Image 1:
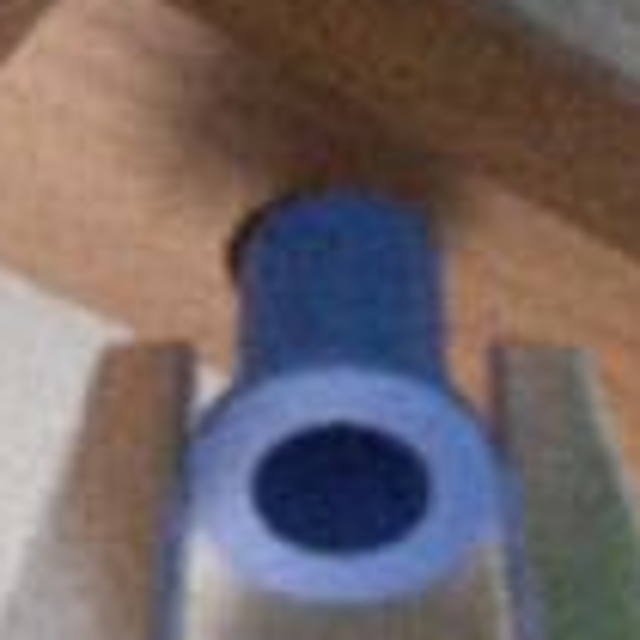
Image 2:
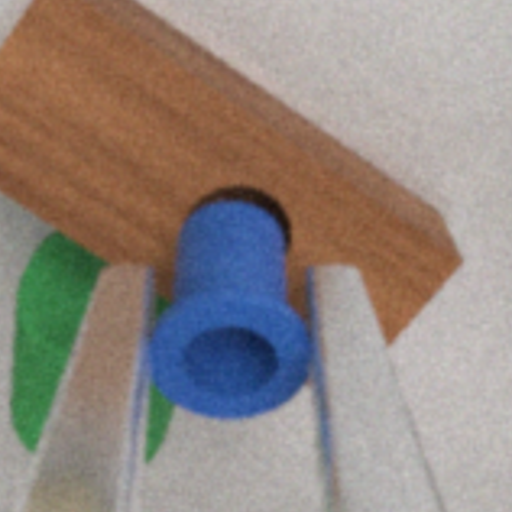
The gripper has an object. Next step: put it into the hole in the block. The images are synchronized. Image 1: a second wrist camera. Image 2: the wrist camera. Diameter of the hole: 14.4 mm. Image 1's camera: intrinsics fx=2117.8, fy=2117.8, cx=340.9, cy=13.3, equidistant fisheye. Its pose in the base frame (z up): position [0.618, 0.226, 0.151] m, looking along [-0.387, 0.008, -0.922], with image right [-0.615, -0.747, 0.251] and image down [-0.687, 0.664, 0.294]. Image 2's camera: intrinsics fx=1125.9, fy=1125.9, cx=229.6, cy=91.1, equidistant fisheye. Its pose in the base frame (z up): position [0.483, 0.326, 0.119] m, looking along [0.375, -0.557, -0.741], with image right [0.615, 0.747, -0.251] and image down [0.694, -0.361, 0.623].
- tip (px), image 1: [341, 273]
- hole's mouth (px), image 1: [328, 264]
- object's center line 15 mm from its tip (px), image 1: [341, 414]
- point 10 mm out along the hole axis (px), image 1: [324, 375]
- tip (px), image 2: [230, 246]
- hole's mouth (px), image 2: [236, 236]
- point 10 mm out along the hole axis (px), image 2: [239, 270]
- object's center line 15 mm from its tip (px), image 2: [230, 321]
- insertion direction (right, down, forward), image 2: [-0.02, -0.30, 0.95]
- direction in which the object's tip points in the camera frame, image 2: [0.00, -0.48, 0.88]
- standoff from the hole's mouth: 1.5 mm
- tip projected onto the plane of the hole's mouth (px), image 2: [229, 241]
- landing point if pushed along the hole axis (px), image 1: [341, 257]
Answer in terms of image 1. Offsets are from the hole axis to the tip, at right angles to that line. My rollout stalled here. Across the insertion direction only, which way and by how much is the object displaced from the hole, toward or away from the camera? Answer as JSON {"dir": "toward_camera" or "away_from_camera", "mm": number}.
{"dir": "toward_camera", "mm": 0.7}
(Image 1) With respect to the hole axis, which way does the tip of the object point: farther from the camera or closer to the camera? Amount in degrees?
11 degrees farther
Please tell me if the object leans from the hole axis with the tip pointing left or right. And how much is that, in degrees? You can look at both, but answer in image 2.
2 degrees right
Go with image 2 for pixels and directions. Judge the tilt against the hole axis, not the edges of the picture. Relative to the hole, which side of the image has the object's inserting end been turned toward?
Right
